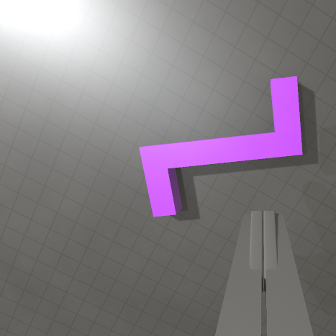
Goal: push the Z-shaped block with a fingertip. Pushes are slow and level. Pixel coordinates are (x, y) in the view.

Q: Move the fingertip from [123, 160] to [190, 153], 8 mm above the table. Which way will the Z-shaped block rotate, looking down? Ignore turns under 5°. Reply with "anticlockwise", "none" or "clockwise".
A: none
